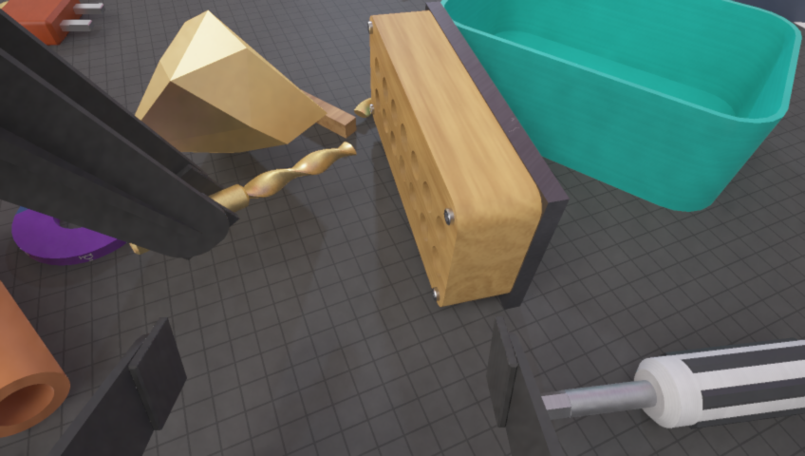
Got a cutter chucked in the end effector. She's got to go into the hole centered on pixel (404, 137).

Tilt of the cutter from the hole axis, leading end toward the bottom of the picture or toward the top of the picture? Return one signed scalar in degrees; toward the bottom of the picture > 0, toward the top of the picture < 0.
-13.0
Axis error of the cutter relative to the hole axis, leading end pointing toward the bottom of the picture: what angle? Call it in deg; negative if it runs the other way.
-13.0
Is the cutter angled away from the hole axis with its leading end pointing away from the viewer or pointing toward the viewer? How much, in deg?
away, 25.2°
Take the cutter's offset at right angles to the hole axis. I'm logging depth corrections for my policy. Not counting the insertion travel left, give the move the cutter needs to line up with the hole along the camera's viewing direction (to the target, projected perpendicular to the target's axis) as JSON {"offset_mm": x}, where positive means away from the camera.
{"offset_mm": -7}
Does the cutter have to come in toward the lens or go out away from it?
in
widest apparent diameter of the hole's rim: 29 px
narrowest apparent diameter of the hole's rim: 6 px
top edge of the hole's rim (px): (402, 123)
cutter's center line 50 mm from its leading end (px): (231, 200)
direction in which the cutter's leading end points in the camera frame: [0.74, -0.43, 0.52]
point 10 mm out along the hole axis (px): (378, 141)
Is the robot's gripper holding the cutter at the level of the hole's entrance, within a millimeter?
no
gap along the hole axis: 20 mm
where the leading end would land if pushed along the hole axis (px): (400, 141)
